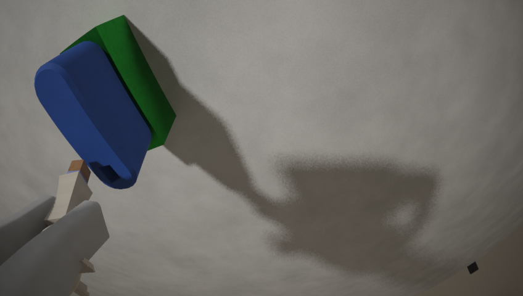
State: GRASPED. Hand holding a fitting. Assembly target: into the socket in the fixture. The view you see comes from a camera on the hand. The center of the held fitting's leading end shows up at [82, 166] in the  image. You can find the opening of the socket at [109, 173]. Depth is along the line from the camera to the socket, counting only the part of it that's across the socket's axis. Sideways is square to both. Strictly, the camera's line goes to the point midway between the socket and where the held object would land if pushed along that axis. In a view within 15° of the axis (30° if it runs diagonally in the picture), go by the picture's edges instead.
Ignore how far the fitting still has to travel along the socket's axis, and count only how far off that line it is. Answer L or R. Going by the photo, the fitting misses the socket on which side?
L
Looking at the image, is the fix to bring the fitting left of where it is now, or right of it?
The fix is to bring it right.
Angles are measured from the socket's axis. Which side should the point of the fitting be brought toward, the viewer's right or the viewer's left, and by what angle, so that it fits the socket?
The viewer's right, 8.0°
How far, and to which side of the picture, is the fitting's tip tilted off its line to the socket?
8.0° to the left
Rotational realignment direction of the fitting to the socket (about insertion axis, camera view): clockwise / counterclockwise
counterclockwise
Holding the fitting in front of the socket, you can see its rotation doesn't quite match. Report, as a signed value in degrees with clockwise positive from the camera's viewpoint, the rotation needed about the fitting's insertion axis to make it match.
-16.1 degrees
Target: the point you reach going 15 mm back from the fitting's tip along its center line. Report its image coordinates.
[72, 195]
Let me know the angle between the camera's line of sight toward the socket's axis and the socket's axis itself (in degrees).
50.4
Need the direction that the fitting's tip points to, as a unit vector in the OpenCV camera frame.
[-0.31, -0.60, 0.74]
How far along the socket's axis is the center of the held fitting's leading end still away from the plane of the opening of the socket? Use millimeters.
3.4 mm
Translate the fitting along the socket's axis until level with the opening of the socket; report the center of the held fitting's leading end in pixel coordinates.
[85, 161]
